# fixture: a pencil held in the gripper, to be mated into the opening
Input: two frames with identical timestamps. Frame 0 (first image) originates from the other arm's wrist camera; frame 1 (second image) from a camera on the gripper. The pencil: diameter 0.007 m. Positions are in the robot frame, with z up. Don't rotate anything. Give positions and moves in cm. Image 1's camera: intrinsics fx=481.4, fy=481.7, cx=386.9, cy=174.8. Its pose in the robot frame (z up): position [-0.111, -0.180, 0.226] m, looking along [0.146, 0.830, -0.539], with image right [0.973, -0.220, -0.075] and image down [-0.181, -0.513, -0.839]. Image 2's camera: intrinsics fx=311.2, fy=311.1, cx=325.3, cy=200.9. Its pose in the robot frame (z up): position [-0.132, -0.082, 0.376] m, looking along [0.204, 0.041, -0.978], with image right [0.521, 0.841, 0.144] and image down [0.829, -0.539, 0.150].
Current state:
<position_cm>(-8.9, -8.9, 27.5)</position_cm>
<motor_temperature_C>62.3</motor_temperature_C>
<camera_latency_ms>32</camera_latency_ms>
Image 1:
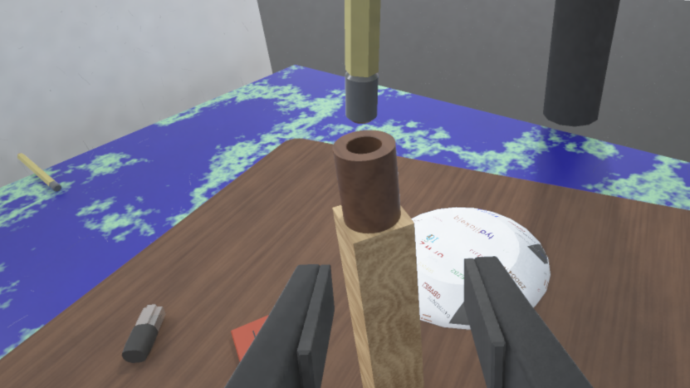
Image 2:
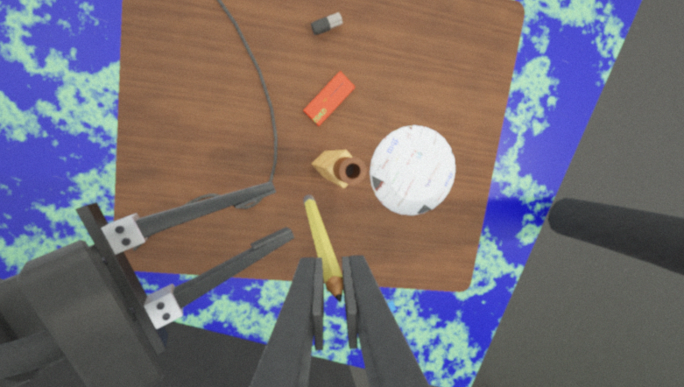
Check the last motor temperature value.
62.3 C

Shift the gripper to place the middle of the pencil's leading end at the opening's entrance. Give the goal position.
(-8.4, -5.0, 24.7)

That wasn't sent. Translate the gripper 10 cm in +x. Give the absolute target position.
(1.1, -8.9, 27.5)
